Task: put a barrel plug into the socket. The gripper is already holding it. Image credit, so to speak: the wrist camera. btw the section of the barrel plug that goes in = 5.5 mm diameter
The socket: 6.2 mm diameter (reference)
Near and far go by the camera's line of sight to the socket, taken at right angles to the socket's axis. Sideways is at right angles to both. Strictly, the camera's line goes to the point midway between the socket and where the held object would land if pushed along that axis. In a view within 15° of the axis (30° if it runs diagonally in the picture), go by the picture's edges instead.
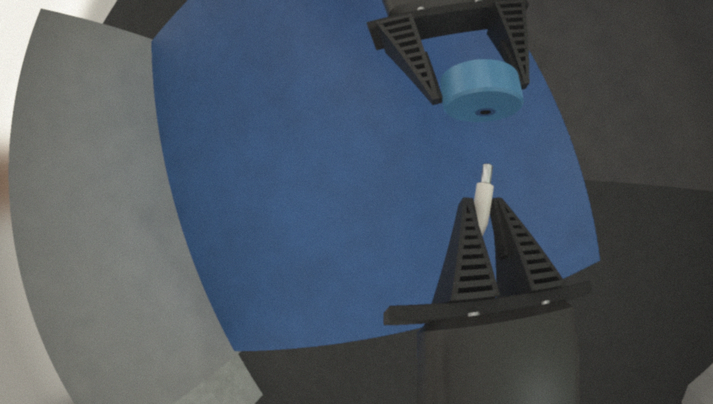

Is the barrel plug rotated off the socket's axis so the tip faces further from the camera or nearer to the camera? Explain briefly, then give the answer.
If it were straight, the barrel plug would be seen about 79° from end-on
It's seen about 70° from end-on
Its tail end leans 79 - 70 = 9° nearer to the camera, so its tip points further from the camera
Final answer: further
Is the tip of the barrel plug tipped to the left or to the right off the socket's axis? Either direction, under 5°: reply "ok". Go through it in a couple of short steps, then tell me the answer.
Tip at (487, 164)
30 mm back along its center line: (478, 223)
If it were straight, that would be at (490, 224)
The difference has a component of 10.8 px to the left
At about 1.99 px/mm, that's 10.8 / 1.99 = 5.4 mm
Its tail end leans asin(5.4 / 30) = 10° that way, so its tip points to the right
Final answer: right
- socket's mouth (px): (485, 112)
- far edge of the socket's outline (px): (485, 114)
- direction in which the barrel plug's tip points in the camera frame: [0.24, -0.96, 0.12]
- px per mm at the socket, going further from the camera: 0.7
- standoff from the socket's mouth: 27.4 mm
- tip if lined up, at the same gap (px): (490, 163)
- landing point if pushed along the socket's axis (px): (482, 113)
